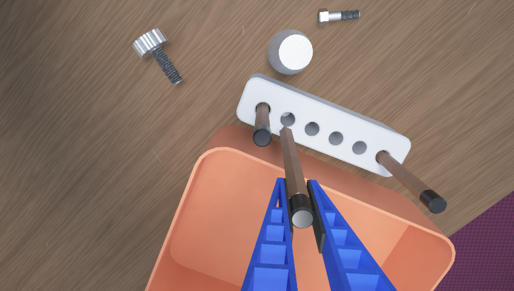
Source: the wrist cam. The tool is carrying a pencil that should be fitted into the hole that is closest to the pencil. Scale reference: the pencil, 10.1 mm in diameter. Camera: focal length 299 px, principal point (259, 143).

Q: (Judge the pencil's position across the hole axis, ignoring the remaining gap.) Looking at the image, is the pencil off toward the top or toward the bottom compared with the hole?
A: It's off toward the bottom of the image.

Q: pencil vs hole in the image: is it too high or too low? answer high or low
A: low

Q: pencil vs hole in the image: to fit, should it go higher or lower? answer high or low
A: high

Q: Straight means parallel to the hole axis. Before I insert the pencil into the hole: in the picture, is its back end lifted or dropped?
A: Dropped

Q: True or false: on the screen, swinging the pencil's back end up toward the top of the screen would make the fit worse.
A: False

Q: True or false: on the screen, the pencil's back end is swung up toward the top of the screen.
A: False

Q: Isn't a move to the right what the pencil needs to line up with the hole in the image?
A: Yes

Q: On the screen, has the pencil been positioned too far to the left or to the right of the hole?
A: It has been positioned too far to the left.

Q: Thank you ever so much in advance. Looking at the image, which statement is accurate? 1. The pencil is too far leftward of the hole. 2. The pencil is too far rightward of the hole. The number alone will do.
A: 1
